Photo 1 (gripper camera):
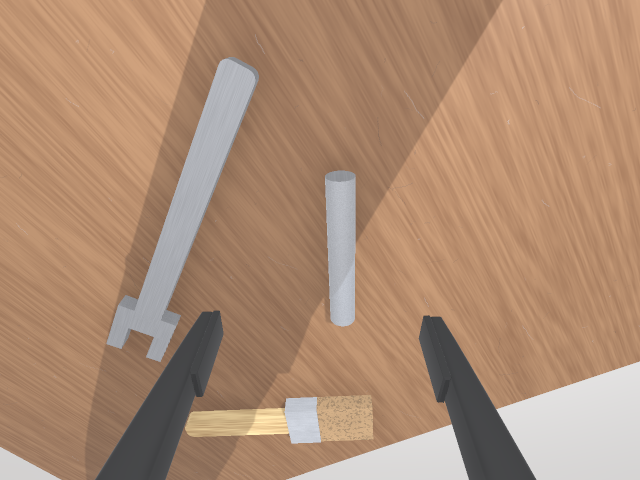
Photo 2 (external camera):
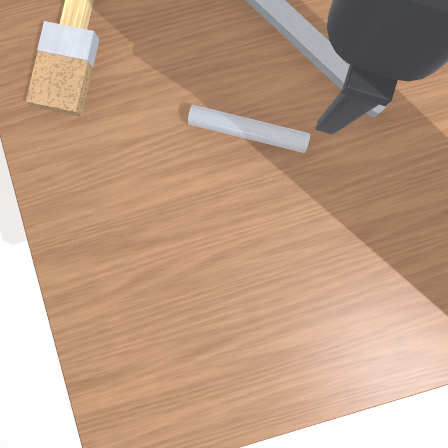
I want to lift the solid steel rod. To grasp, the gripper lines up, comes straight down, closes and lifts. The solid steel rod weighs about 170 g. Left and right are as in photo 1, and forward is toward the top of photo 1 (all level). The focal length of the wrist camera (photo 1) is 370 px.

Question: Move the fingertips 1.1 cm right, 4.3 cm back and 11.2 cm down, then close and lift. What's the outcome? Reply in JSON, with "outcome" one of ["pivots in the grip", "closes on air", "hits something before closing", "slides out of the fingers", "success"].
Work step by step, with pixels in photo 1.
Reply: Open fingertips: (292, 247) and (390, 249)
Their height above the table: 0.2 cm
Way in: clear.
The fingers overlap it by 1.4 cm from their tips.
Width at the pads: 1.6 cm
Once gripped, the pads press on it head-on.
Weight: about 170 g
Center of mass: (341, 255), 0.1 cm horizontally from the middle of where it's gripped
The pads can hold that.
Answer: {"outcome": "success"}

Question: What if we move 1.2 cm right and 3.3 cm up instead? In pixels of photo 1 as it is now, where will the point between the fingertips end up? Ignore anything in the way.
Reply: (371, 424)

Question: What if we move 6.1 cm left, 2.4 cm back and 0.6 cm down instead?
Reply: (150, 360)
